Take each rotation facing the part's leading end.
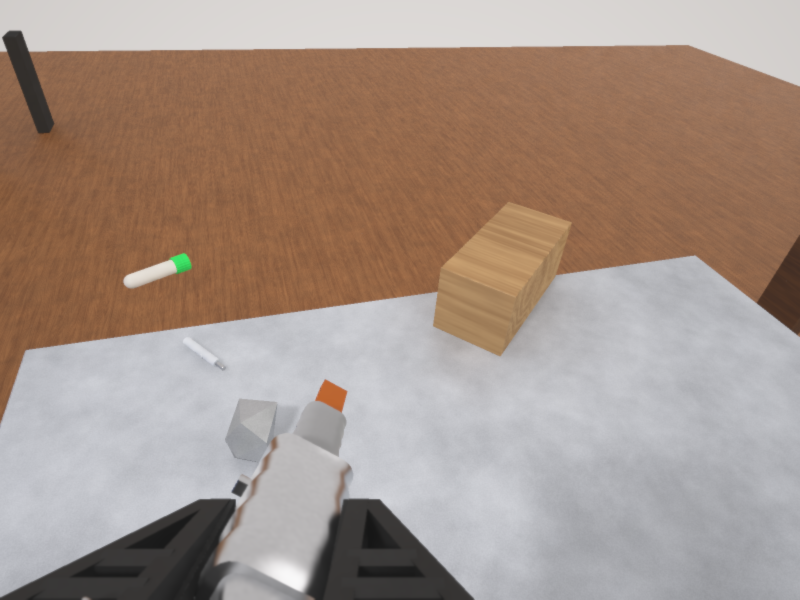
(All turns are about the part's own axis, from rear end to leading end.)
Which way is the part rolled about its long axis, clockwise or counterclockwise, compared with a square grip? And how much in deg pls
30° counterclockwise
